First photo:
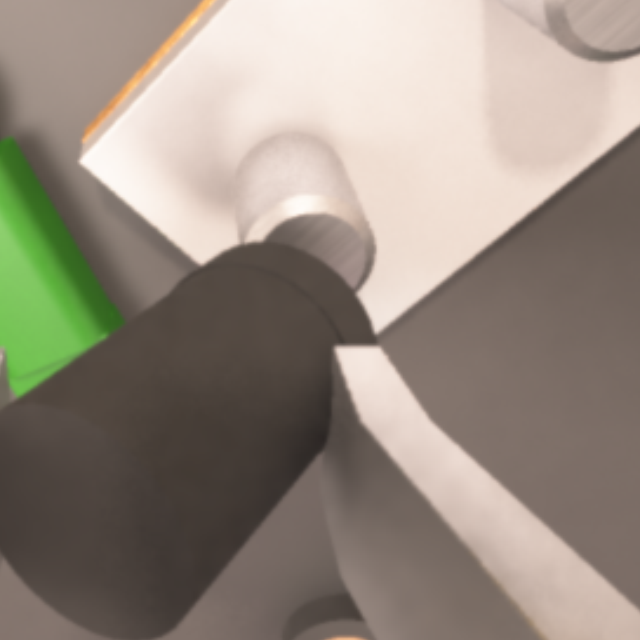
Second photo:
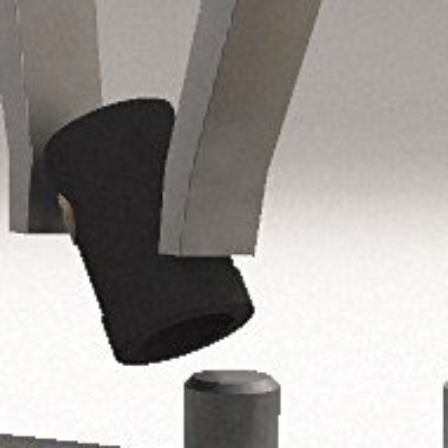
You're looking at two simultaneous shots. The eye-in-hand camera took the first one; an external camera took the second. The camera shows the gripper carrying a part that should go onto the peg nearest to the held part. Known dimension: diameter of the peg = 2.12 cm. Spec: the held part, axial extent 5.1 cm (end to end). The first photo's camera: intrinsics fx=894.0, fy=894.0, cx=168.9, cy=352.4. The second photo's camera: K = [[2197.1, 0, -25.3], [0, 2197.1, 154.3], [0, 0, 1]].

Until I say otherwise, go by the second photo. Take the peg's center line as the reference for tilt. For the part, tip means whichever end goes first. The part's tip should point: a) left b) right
a
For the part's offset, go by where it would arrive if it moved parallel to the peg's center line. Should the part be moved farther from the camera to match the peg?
Yes
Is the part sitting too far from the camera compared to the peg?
No
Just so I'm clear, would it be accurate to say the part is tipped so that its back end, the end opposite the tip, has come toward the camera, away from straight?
No
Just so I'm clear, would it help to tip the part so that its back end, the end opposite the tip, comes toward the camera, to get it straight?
Yes
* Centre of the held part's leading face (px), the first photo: (277, 341)
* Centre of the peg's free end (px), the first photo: (310, 263)
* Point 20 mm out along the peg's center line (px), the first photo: (329, 330)
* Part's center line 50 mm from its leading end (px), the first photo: (78, 524)
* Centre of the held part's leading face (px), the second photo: (185, 335)
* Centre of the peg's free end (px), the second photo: (231, 375)
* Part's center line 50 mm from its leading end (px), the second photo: (109, 134)
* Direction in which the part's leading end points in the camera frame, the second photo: [0.31, 0.88, -0.37]
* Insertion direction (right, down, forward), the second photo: [0.01, 1.00, 0.08]
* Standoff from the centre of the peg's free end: 9.2 mm
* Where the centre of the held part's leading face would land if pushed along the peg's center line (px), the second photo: (185, 377)
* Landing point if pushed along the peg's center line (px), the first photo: (272, 311)
